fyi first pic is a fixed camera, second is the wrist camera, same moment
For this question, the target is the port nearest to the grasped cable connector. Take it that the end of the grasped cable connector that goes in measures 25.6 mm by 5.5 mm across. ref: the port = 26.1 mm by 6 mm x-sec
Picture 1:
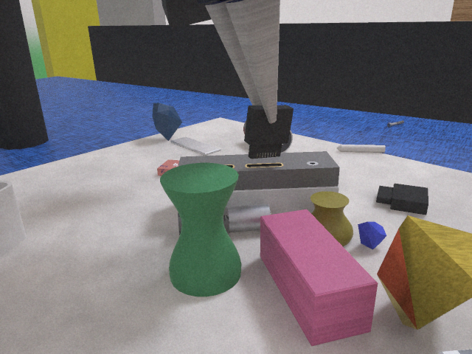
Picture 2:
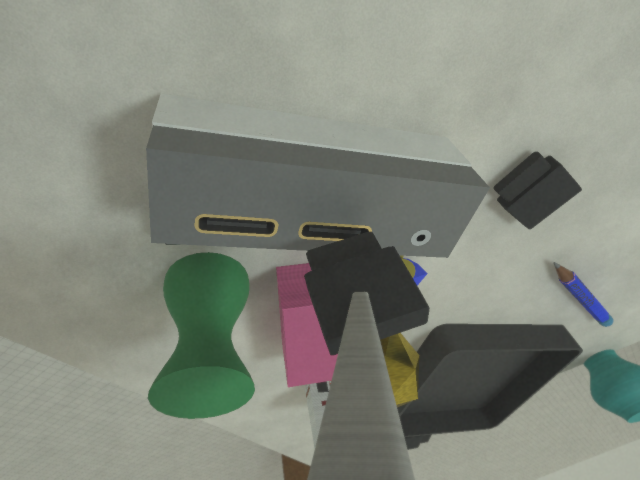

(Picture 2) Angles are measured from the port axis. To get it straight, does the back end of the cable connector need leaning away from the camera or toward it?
Toward the camera
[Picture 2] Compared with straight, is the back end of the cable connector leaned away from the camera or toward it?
Away from the camera
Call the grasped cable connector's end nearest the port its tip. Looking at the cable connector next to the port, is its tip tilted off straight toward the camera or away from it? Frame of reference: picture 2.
Its tip is tilted off toward the camera.
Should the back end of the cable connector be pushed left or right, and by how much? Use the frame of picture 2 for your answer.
Left, 5°
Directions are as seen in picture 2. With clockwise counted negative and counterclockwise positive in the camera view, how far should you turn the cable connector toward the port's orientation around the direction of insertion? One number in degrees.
-22°
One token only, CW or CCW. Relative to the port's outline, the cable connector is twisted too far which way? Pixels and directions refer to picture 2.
CCW
